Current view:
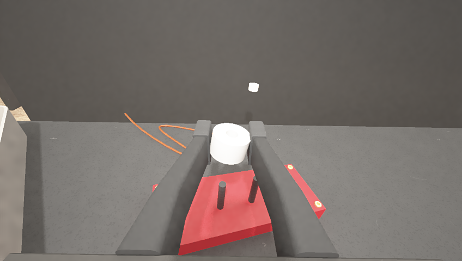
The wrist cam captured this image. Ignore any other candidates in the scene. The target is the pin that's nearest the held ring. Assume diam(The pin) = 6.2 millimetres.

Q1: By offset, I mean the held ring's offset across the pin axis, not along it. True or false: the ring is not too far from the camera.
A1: True

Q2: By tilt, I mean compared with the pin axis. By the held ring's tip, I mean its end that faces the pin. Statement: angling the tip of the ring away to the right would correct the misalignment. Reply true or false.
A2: true

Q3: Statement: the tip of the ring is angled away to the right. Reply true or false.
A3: false

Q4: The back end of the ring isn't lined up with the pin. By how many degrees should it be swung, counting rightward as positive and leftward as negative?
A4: -6°
